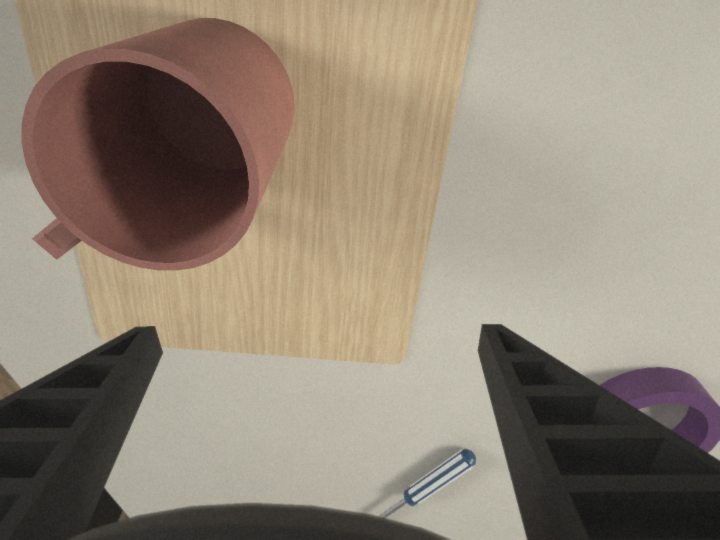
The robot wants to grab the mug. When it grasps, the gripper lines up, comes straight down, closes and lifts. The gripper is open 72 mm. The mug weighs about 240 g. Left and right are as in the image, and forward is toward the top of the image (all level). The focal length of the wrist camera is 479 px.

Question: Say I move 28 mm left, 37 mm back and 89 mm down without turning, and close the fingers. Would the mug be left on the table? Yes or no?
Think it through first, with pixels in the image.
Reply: Open fingertips: (187, 269) and (358, 267)
Their height above the table: 86 mm
Way in: clear.
Between the pads: nothing. They close 6 mm to the side of it.
Answer: Yes
